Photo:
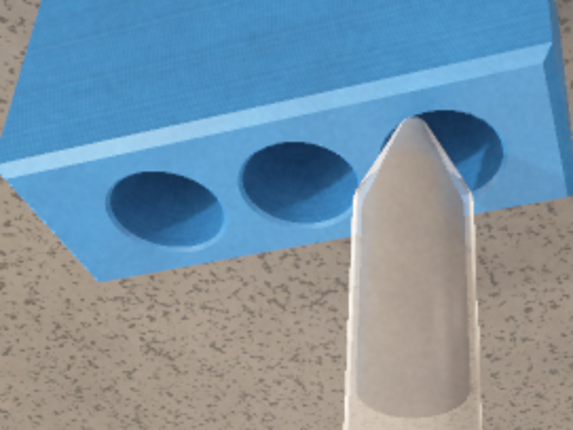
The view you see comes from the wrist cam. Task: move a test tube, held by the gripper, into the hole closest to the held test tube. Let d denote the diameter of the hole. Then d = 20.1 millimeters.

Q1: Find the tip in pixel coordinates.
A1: (413, 128)

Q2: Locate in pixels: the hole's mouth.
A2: (443, 159)

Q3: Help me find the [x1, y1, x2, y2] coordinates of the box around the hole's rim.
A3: [383, 113, 503, 200]

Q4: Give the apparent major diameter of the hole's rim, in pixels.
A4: 120

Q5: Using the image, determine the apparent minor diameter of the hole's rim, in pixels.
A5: 87

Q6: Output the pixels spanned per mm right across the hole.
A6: 6.0

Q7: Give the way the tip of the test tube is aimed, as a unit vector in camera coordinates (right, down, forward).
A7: [0.00, -0.87, 0.49]

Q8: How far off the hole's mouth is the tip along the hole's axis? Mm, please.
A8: 0.1 mm

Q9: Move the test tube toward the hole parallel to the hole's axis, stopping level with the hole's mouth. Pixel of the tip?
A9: (413, 127)

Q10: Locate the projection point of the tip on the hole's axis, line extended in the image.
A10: (443, 160)

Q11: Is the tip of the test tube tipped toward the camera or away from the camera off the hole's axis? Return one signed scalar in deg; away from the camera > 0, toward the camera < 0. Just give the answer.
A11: 0

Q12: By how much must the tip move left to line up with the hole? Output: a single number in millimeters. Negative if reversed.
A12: -4.9

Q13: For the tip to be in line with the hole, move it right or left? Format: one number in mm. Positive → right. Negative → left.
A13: 4.9

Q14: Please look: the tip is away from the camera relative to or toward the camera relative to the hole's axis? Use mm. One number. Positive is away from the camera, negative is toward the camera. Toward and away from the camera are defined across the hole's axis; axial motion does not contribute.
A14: -7.2

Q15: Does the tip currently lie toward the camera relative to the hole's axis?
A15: Yes
